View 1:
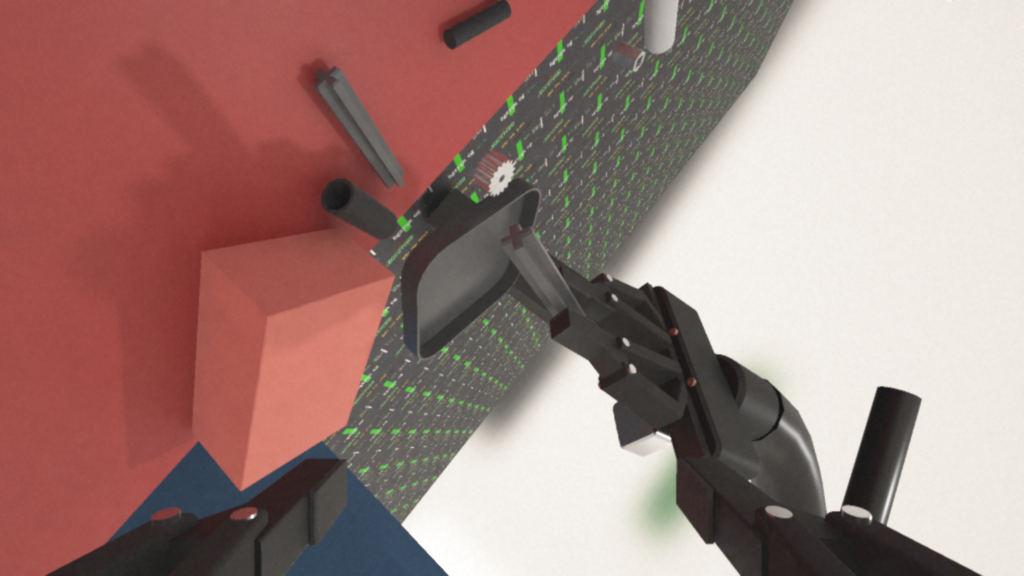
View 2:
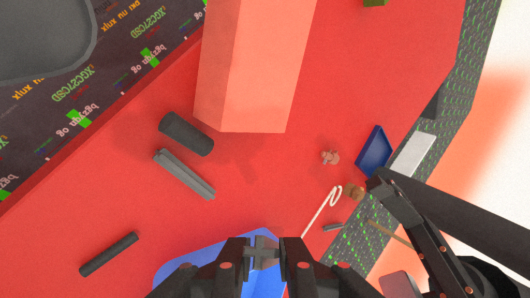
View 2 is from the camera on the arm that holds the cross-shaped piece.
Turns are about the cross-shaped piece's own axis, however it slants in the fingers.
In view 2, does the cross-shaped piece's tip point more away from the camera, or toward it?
Away
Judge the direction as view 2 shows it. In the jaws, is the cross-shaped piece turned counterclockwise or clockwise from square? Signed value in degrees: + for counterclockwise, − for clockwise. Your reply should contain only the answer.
-4
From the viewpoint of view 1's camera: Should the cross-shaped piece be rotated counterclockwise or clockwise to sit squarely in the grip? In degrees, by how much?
Clockwise, 4°
